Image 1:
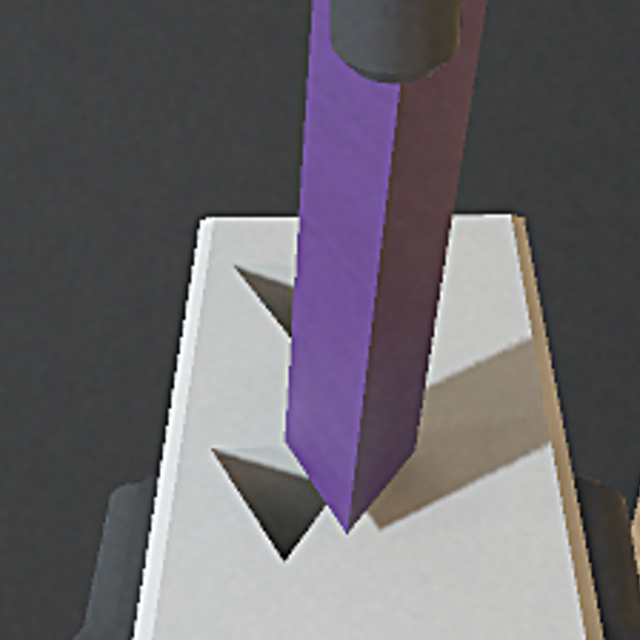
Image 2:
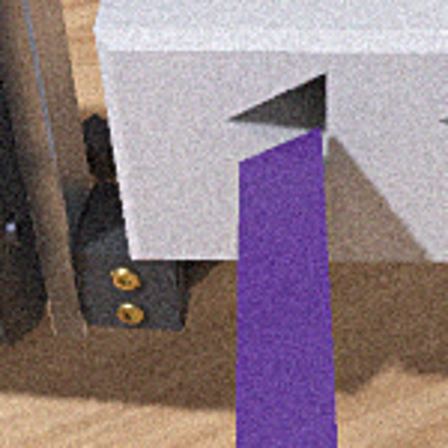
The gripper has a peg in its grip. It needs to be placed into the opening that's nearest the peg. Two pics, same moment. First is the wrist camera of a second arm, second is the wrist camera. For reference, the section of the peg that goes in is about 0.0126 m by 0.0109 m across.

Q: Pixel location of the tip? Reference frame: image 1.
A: (349, 474)

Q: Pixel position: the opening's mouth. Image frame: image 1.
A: (288, 483)

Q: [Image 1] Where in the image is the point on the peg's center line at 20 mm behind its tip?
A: (368, 306)

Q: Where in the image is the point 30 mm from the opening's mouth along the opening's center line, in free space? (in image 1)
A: (271, 232)

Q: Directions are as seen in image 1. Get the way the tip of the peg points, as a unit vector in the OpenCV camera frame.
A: [-0.08, 0.80, 0.60]

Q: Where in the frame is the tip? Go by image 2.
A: (293, 161)

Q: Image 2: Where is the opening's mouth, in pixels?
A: (293, 120)

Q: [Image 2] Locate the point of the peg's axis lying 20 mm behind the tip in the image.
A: (296, 274)

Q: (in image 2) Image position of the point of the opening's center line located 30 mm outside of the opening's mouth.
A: (284, 280)

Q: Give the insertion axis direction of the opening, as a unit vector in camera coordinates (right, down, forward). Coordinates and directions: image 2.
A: [0.01, -0.71, 0.70]

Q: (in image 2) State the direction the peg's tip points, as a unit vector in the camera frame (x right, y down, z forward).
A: [-0.04, -0.77, 0.63]

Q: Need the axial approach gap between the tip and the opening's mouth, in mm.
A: 1

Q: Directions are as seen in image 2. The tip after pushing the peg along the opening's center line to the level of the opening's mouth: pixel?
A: (293, 154)

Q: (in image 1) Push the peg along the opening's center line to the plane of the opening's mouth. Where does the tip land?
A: (349, 483)

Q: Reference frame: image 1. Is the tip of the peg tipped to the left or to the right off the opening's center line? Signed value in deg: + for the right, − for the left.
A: -5

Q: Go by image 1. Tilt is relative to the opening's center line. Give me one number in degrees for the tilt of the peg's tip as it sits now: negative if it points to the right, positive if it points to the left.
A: +5°

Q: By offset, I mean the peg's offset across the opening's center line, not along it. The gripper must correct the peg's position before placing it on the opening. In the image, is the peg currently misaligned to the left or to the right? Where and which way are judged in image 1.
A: To the right

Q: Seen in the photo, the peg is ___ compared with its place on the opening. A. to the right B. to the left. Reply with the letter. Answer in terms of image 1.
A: A

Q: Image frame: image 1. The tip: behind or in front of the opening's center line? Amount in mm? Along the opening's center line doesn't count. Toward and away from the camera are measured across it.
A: 0 mm

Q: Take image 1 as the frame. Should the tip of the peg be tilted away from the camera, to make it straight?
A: Yes

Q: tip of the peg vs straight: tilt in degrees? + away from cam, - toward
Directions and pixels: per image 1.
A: -3°

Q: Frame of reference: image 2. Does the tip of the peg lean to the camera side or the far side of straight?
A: It leans to the camera side, by 5°.

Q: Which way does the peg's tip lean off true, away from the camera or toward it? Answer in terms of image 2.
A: Toward
